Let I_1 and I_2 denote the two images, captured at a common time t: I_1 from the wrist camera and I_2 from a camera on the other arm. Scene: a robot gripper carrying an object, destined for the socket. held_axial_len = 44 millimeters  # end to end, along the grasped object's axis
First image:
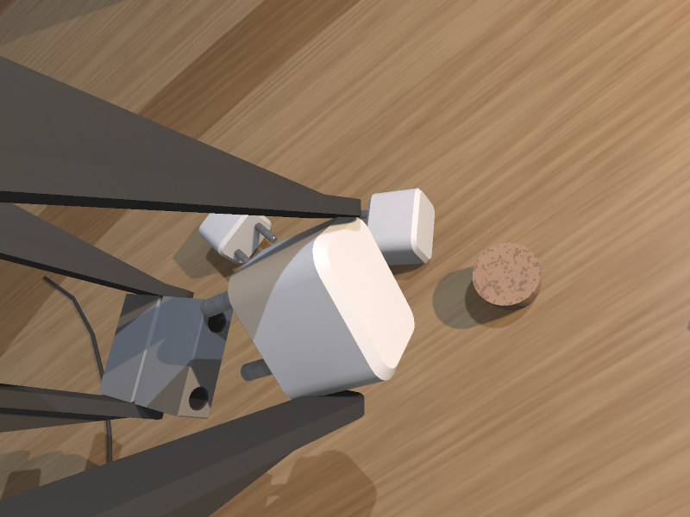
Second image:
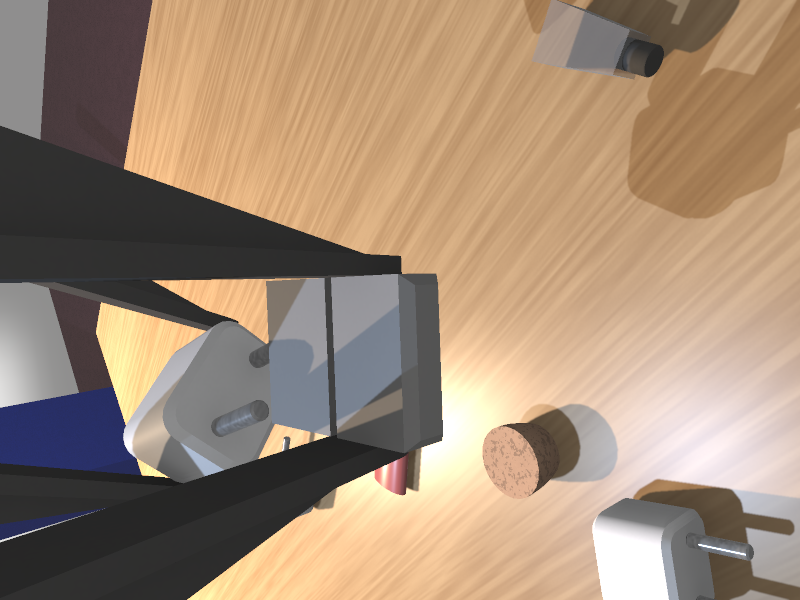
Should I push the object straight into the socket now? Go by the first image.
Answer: No. Tilt the object's back end 19° toward the bottom of the picture, pivoting on its tip. Roll it 43° clockwise, as seen from its back end. Shift the object 0.50 cm toward the bottom of the picture and 0.10 cm nearer to the camera. Then push it straight in.

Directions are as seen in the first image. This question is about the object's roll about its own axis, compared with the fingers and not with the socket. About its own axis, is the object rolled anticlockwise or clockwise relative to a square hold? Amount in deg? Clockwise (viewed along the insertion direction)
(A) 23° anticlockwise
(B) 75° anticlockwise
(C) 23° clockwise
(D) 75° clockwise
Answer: A

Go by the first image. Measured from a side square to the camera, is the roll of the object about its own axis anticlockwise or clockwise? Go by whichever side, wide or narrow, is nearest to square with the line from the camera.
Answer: Anticlockwise
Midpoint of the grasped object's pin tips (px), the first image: (226, 341)
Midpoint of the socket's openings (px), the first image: (208, 359)
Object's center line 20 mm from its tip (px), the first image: (287, 320)
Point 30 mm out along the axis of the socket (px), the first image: (298, 375)
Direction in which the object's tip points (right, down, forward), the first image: [-0.81, 0.32, 0.50]
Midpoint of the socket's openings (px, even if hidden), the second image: (287, 349)
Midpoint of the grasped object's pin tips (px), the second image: (279, 372)
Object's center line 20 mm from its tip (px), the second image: (233, 394)
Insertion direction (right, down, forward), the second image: [0.72, -0.01, -0.69]
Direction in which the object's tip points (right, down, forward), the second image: [0.67, -0.34, -0.66]
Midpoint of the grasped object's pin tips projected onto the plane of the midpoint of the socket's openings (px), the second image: (291, 373)
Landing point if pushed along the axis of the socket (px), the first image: (215, 339)

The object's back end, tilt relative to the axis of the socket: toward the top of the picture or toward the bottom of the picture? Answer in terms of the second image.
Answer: Down

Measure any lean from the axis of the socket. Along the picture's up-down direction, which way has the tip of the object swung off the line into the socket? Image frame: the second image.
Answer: Upward
